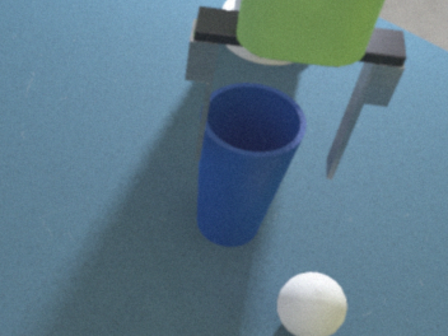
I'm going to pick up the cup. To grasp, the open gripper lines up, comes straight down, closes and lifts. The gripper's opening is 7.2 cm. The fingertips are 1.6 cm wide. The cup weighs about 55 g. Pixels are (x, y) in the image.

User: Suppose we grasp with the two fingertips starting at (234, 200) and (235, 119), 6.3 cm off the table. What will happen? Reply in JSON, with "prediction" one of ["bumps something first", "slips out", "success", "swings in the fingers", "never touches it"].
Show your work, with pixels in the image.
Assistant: Way in: clear.
The fingers overlap it by 3.8 cm from their tips.
Width at the pads: 6.1 cm
Once gripped, the pads press on it head-on.
Weight: about 55 g
Center of mass: (238, 176), 0.5 cm horizontally from the middle of where it's gripped
The pads can hold that.
Answer: {"prediction": "success"}
